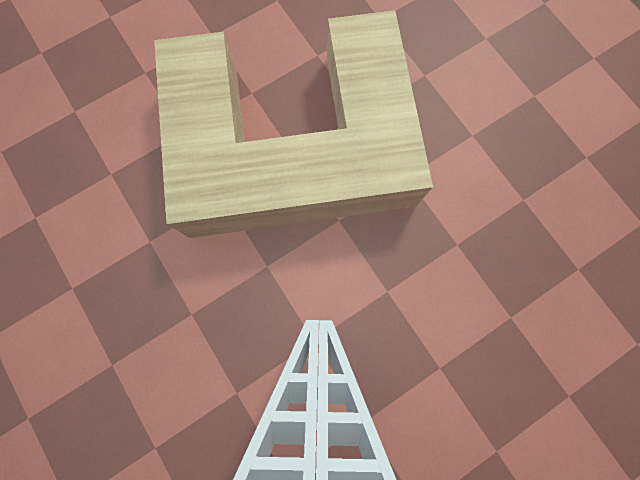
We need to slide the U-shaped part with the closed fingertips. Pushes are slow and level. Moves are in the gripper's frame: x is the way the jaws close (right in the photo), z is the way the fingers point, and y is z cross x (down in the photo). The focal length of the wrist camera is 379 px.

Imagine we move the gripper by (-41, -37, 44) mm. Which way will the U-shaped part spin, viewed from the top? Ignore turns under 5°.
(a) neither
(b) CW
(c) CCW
b
